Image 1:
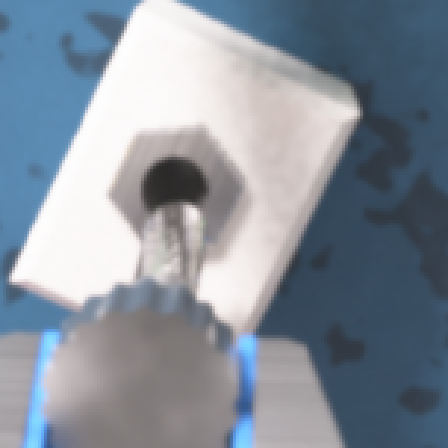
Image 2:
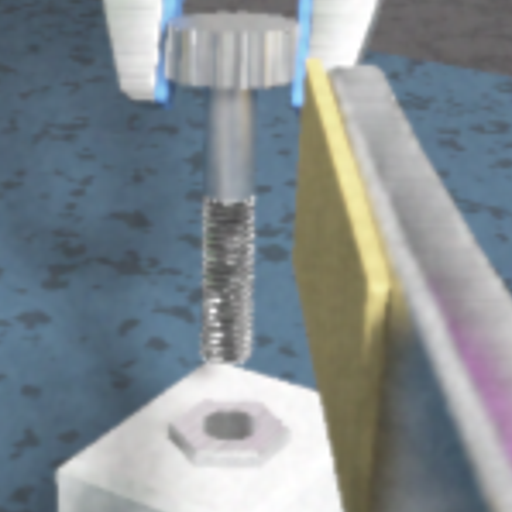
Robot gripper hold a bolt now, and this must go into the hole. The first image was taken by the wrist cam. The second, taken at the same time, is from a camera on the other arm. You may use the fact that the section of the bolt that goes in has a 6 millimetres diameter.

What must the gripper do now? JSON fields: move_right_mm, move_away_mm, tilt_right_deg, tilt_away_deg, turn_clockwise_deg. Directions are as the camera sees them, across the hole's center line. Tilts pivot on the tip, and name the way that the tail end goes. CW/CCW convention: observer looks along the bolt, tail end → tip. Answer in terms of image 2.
{"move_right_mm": 0.4, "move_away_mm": -2.6, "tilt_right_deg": -1, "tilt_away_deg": -6, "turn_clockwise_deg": 0}
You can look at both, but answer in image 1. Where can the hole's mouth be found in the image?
(174, 190)
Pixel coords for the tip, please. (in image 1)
(177, 231)
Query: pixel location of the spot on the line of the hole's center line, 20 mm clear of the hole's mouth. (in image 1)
(159, 233)
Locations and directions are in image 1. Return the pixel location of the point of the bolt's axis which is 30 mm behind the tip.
(149, 355)
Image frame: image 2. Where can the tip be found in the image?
(225, 355)
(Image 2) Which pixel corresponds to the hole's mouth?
(229, 425)
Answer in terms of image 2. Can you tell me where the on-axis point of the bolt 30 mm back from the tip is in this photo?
(231, 97)
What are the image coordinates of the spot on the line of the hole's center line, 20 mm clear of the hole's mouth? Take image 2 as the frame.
(229, 266)
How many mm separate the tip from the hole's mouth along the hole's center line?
7.6 mm
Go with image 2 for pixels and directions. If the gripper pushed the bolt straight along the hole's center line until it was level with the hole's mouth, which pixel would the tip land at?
(225, 413)
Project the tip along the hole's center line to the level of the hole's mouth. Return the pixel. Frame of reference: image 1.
(182, 215)
